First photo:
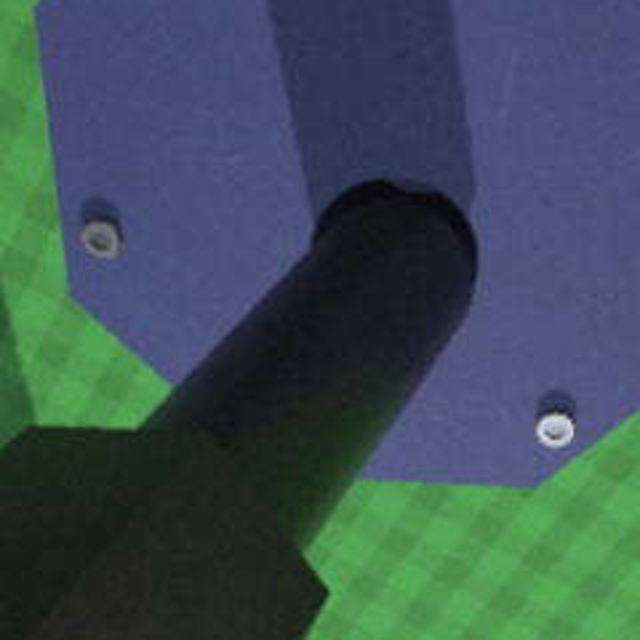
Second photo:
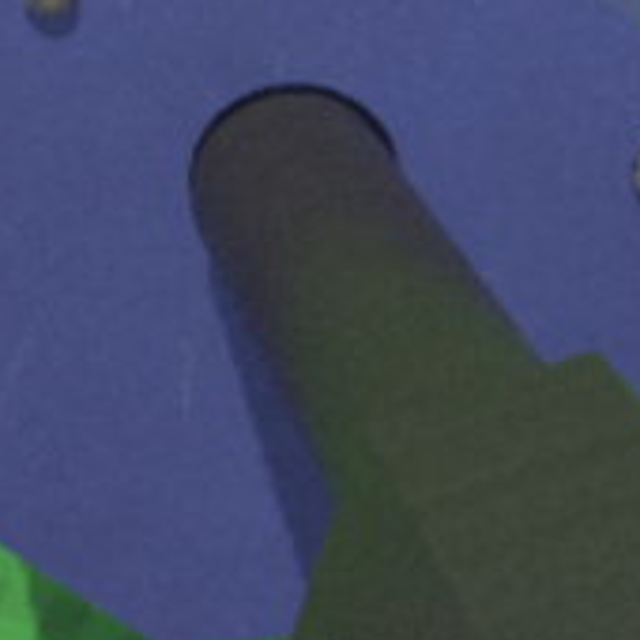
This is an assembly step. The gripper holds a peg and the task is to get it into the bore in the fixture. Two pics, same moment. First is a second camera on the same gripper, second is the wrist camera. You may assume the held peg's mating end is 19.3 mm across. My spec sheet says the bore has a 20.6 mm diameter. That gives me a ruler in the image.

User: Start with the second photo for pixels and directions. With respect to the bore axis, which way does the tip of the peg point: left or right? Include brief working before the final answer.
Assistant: Tip at (289,187)
50 mm back along its center line: (444,440)
If it were straight, that would be at (298,460)
The difference has a component of 147.0 px right
At about 13.34 px/mm, that's 147.0 / 13.34 = 11.0 mm
Its tail end leans asin(11.0 / 50) = 13° that way, so its tip points left
=> Left
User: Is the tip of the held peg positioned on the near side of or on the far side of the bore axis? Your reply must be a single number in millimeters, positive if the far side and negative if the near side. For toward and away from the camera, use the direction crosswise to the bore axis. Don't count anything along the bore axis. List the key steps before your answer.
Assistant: The second photo: tip at (289,187), bore at (295,181)
The first photo: tip at (395,277), bore at (393,260)
Let g be the gap along the axis, d the offset away from the second photo's camera, and s the offset to the right in the second photo
s ≈ -0.6 mm
In the second photo it looks 0.6 mm out along the axis: 0.4 g + 0.91 d = 0.6
In the first photo it looks 2.0 mm out along the axis: 0.39 g - 0.91 d + 0.14 s = 2.0
Solving: g = 3.4 mm, d = -0.8 mm
=> -0.8
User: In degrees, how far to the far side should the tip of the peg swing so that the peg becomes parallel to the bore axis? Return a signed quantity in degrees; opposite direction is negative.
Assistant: 0
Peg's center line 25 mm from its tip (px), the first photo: (322,367)
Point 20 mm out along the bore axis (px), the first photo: (376,331)
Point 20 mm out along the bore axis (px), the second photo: (299,272)
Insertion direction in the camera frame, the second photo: [-0.13, -0.42, 0.90]
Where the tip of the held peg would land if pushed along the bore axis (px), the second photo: (288,174)
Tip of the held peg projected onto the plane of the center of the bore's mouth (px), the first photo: (398,266)
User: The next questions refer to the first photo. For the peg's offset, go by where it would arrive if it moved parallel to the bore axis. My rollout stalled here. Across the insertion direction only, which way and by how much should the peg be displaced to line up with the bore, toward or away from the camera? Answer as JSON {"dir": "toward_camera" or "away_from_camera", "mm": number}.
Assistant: {"dir": "toward_camera", "mm": 0.7}
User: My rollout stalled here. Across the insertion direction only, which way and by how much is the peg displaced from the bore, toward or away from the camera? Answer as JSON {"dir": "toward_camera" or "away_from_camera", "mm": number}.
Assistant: {"dir": "away_from_camera", "mm": 0.7}
